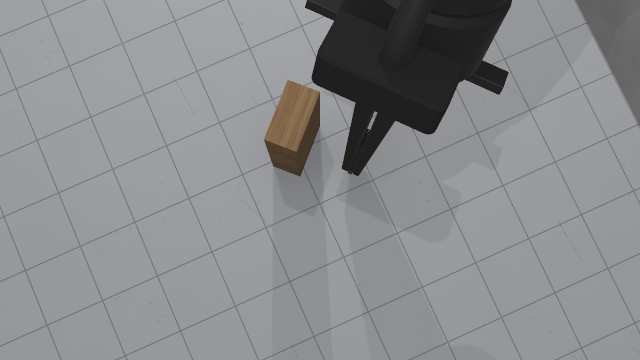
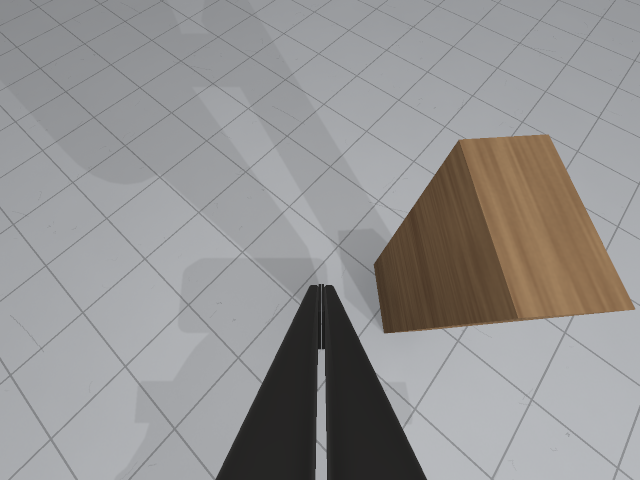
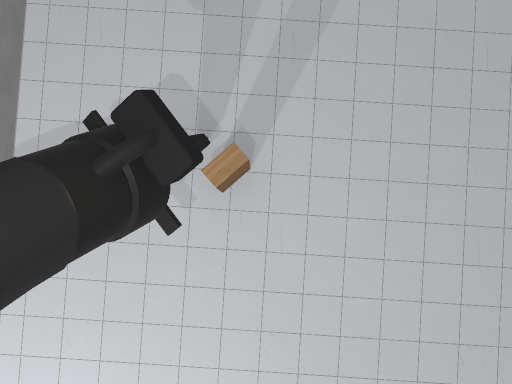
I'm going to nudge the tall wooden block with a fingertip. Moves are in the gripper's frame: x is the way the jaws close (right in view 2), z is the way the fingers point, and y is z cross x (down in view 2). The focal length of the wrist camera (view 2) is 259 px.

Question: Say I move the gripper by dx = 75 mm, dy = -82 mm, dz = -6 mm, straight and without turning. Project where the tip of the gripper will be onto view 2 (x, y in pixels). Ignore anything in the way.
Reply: [516, 109]

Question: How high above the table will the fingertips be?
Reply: 57 mm

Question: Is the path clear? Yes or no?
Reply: No

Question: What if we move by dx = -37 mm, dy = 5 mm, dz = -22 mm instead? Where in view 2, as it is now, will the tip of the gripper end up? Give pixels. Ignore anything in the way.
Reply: [228, 334]

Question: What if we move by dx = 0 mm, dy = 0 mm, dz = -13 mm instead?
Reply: [321, 313]
